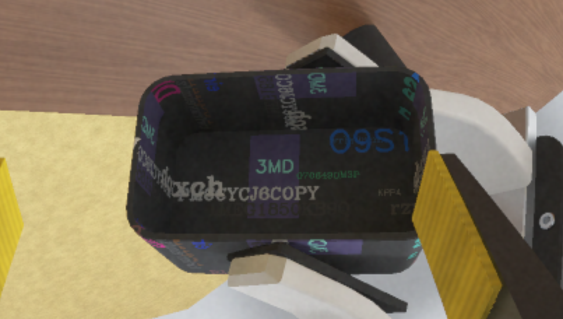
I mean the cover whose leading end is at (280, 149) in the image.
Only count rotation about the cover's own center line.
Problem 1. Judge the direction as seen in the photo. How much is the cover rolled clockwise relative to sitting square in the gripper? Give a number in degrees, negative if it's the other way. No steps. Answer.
-11.3

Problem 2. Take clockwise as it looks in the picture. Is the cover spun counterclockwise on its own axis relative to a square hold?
yes

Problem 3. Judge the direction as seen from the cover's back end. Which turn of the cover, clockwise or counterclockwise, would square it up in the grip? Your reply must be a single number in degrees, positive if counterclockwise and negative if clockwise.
11.3

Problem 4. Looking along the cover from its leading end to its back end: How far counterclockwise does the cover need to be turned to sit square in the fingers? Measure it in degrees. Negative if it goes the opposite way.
-11.3
